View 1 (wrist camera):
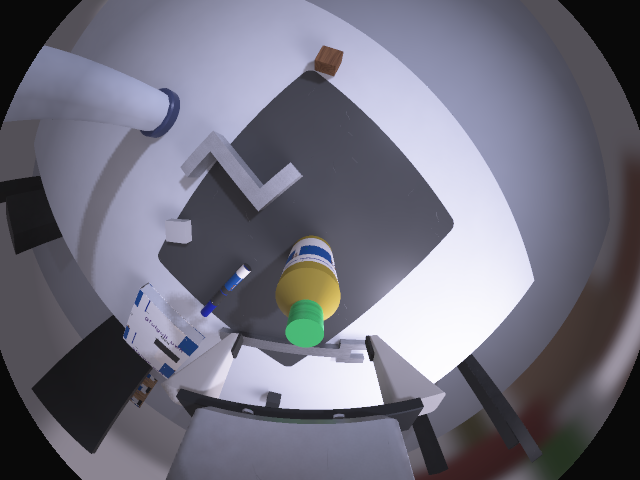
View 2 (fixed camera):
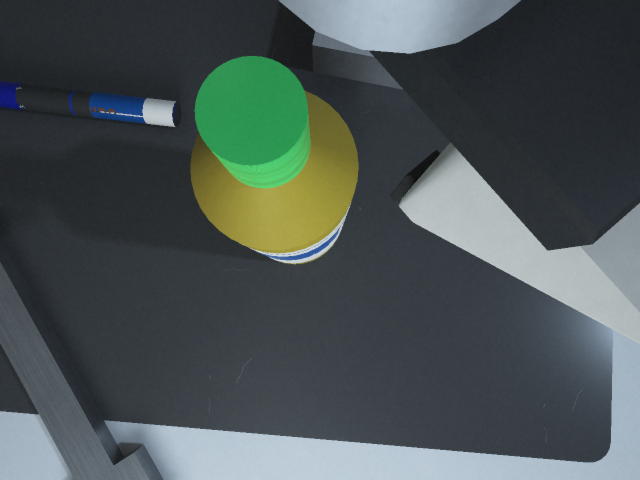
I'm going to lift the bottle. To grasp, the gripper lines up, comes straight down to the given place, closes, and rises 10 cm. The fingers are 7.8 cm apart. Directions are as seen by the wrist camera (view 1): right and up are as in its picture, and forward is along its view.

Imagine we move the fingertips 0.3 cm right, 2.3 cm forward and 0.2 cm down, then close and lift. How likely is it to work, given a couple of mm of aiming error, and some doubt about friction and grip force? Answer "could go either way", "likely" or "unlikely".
likely

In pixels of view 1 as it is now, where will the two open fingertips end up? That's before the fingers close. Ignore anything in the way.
[257, 326] and [363, 327]

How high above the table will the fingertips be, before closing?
17.4 cm

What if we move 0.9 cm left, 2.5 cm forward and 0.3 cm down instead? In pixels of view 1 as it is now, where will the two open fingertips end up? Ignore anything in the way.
[243, 325] and [346, 328]

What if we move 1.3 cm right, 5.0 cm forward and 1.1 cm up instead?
[276, 300] and [368, 299]

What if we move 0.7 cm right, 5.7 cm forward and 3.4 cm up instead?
[270, 272] and [361, 272]

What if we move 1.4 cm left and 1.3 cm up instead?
[221, 316] and [343, 320]

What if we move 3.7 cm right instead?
[300, 341] and [418, 333]

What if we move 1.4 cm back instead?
[235, 346] and [369, 349]

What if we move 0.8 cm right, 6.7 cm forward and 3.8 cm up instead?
[274, 266] and [360, 266]

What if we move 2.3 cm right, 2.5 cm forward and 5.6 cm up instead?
[282, 249] and [392, 248]
